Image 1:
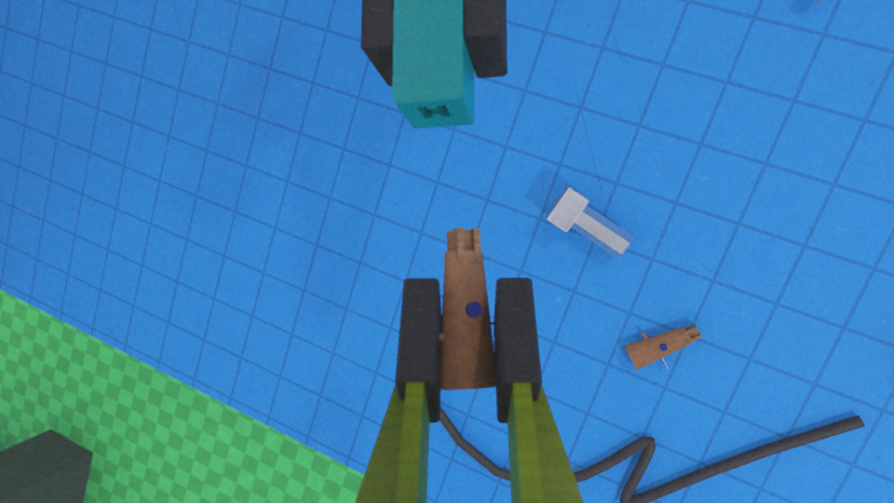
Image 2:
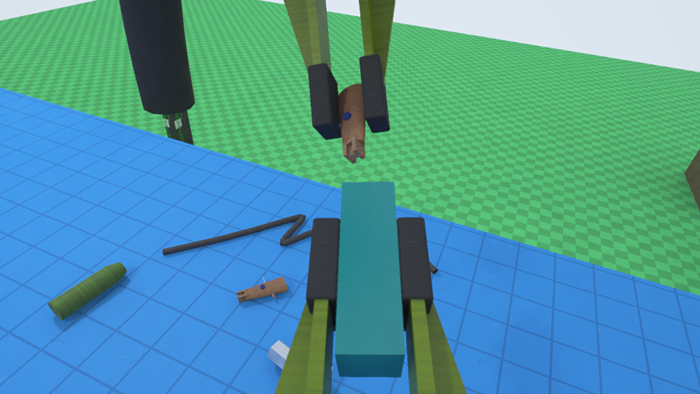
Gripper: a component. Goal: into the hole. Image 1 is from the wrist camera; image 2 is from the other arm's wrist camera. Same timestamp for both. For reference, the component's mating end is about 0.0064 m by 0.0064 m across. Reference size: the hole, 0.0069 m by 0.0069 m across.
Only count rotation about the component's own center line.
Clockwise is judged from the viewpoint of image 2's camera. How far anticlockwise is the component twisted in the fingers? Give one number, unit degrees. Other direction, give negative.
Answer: 26
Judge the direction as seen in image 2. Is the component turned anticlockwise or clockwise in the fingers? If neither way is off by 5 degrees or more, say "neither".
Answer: anticlockwise
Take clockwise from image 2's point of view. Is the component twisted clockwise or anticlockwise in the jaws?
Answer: anticlockwise
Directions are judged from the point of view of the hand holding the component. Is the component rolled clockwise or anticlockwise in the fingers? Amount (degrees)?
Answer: 26 degrees clockwise
